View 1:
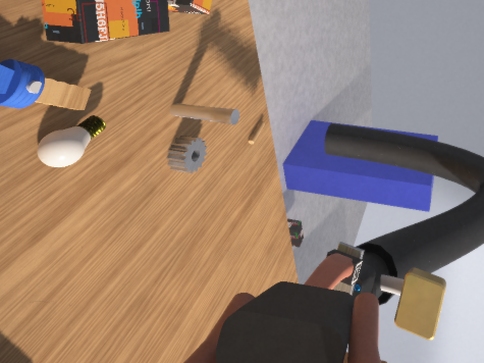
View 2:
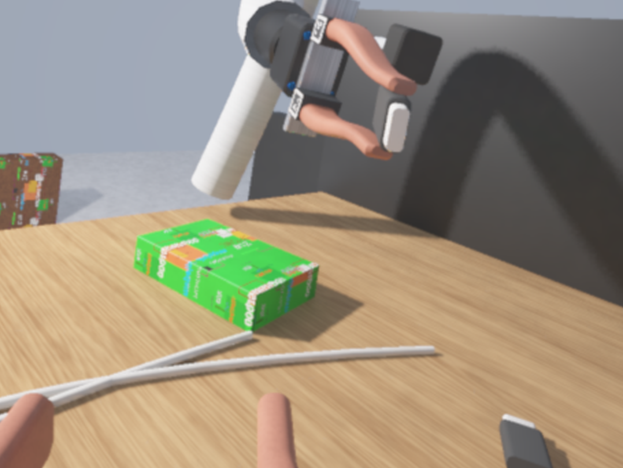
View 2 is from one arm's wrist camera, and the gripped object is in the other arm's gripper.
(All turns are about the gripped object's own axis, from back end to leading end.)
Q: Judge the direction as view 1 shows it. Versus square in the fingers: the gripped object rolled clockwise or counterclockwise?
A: clockwise

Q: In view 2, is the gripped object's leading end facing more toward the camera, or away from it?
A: toward
